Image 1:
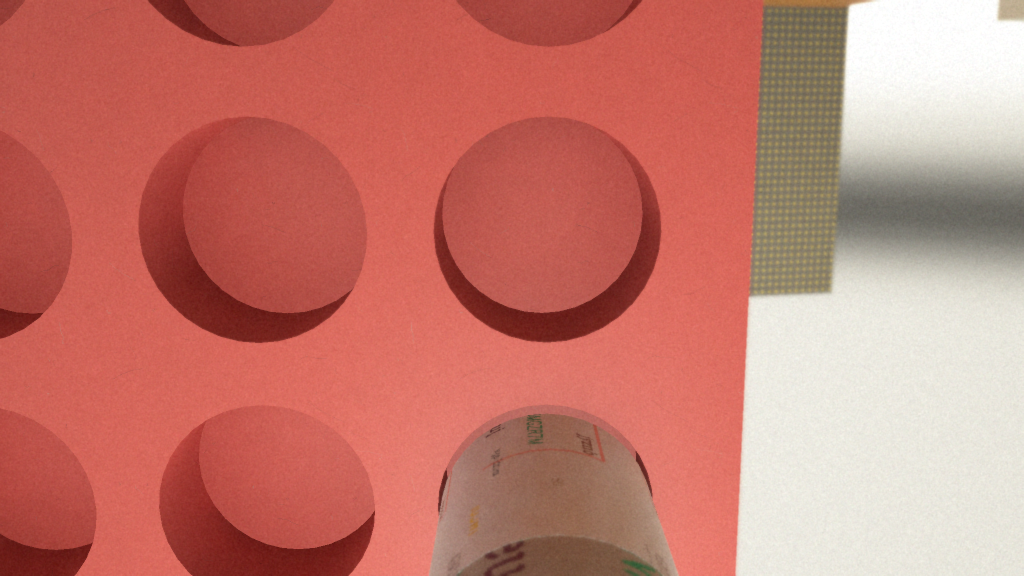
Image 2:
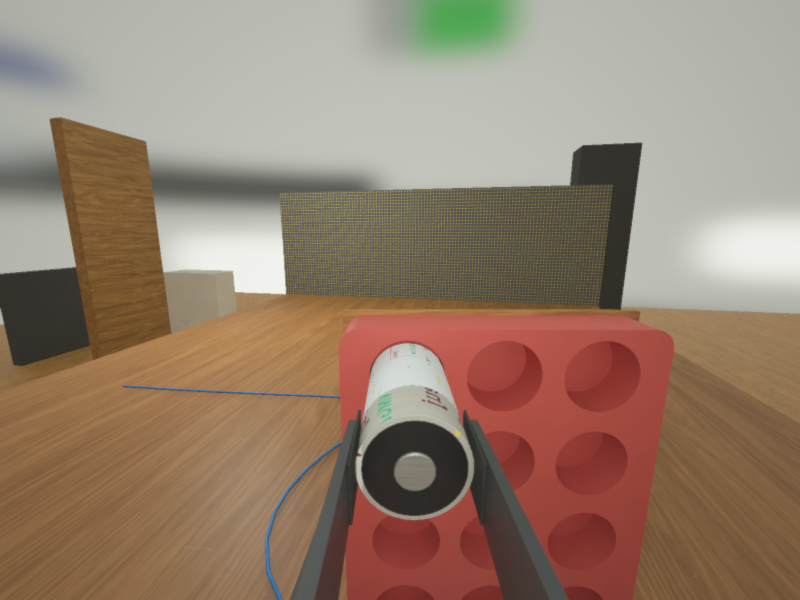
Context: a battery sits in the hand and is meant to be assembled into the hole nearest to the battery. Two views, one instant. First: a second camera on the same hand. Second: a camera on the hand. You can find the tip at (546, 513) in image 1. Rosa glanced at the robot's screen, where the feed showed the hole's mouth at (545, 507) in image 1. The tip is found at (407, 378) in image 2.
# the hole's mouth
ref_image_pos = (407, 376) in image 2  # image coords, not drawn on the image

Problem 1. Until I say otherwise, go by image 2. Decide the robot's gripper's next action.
It's lined up and straight, so slide it straight in.

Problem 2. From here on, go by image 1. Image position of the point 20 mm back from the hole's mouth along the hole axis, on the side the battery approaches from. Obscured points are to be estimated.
(551, 567)

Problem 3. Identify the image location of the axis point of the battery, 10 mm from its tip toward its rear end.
(548, 541)

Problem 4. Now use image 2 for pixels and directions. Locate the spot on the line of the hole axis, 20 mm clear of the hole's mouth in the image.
(408, 397)

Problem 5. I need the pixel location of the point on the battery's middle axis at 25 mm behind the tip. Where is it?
(409, 405)

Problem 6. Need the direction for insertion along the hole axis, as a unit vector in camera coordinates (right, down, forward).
[0.01, -0.19, 0.98]

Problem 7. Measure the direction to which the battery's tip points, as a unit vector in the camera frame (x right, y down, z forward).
[0.00, -0.20, 0.98]

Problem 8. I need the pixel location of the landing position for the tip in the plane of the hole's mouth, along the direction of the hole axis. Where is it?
(407, 376)

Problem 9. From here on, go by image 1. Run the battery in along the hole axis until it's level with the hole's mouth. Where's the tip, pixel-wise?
(545, 508)
